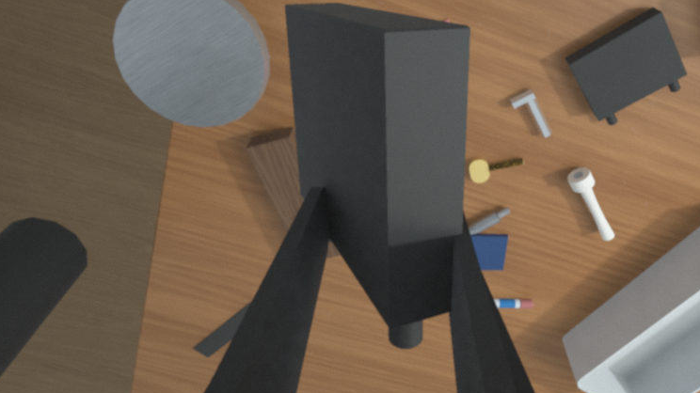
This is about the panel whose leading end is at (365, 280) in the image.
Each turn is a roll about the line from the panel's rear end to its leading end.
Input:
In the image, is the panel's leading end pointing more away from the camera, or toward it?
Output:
away

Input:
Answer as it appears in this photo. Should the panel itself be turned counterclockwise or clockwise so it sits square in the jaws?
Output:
clockwise

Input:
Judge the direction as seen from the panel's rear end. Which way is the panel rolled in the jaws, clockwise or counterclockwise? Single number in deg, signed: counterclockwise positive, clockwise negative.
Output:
25

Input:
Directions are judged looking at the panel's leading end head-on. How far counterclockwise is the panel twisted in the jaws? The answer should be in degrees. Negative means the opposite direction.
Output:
-25
